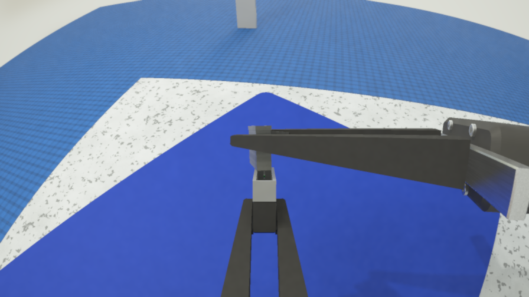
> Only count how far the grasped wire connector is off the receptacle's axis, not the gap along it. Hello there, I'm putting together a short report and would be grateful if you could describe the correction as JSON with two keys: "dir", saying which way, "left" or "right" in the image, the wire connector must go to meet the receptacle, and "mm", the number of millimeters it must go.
{"dir": "right", "mm": 2.3}
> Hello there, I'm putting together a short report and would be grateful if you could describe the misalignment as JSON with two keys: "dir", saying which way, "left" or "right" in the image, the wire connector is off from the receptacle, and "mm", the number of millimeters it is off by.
{"dir": "left", "mm": 2.3}
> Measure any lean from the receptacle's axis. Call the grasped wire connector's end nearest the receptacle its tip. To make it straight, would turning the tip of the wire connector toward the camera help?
No
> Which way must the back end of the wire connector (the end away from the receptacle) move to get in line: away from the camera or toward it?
Toward it
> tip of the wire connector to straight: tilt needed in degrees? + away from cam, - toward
+2°
